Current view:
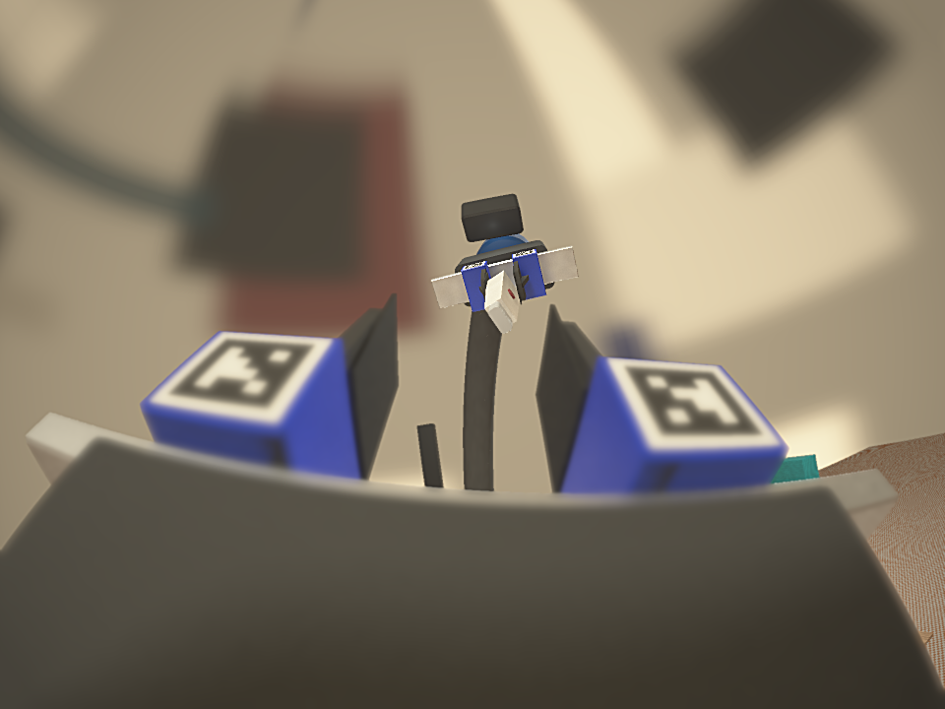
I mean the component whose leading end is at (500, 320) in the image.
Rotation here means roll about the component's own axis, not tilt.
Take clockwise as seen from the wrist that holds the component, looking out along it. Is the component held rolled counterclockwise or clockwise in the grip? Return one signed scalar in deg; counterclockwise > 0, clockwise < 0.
-20
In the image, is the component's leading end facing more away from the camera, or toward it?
Toward
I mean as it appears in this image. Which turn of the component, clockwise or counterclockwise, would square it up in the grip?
Clockwise
